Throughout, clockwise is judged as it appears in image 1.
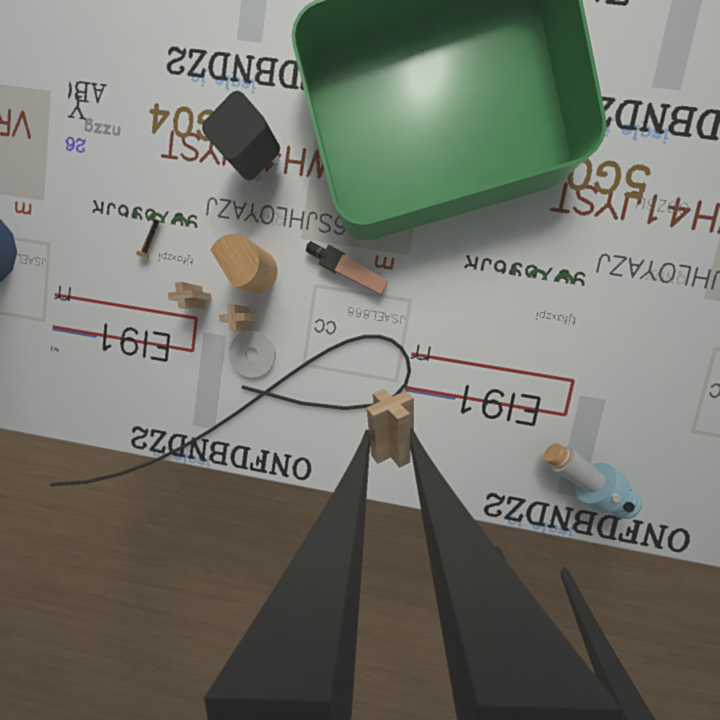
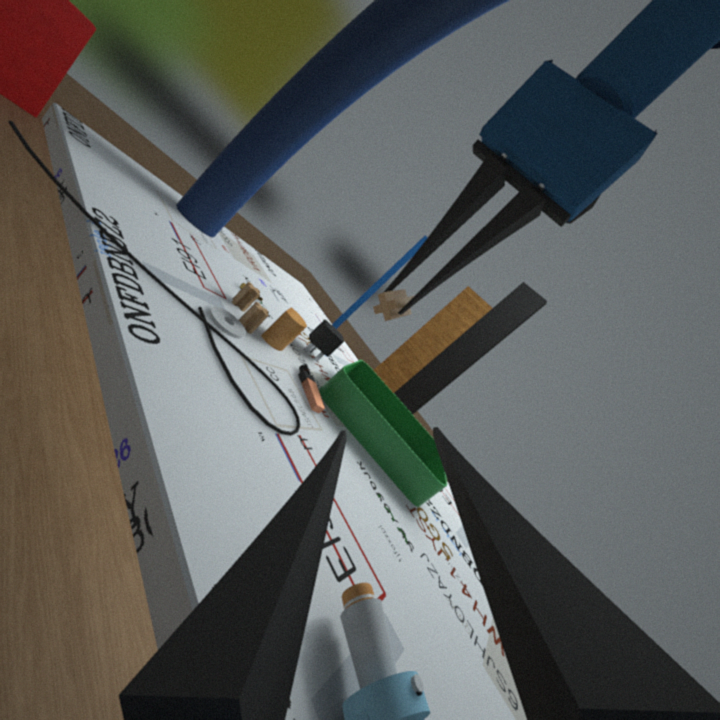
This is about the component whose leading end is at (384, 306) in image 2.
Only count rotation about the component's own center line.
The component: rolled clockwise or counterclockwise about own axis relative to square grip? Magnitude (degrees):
counterclockwise, 30°
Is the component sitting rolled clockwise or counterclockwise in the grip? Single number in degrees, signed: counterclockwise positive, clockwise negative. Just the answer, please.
30
